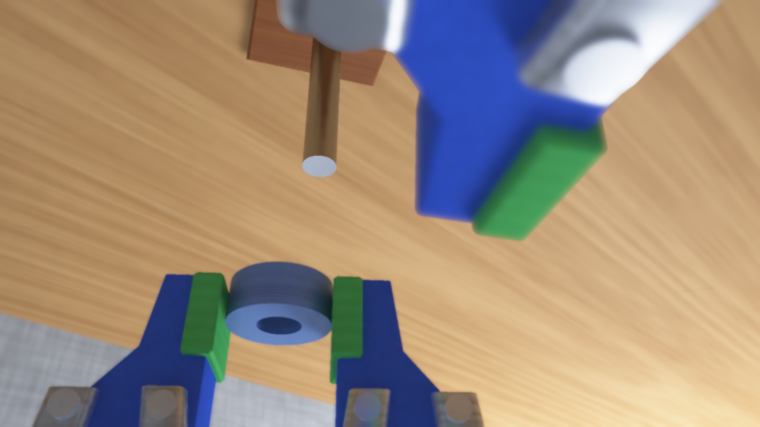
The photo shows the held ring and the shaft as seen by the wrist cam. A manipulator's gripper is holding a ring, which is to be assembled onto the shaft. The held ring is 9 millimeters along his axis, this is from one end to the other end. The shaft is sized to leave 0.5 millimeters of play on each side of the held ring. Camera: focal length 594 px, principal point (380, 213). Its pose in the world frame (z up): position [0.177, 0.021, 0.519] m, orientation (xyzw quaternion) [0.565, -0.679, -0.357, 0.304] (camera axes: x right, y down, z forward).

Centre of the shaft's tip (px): (319, 166)
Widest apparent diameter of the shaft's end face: 34 px
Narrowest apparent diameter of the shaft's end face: 21 px
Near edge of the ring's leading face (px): (283, 260)
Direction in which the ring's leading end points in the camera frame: [-0.01, -0.83, 0.55]
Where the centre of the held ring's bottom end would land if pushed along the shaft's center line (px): (293, 170)
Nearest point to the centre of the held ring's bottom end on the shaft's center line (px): (312, 281)
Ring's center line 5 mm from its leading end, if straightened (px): (280, 308)

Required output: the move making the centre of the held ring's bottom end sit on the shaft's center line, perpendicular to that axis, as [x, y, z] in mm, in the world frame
[0.3, -6.2, 0.0]

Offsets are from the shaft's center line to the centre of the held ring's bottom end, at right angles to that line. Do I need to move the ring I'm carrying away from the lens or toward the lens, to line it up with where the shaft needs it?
I need to move it toward the lens.

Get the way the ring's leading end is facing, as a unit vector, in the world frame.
[0.01, 0.00, -1.00]

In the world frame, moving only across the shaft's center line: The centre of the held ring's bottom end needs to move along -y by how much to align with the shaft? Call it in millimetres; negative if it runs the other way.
6.2

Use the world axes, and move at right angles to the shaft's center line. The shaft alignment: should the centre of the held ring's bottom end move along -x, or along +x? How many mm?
+x, 0.3 mm

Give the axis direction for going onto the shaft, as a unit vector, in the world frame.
[0.00, 0.00, -1.00]
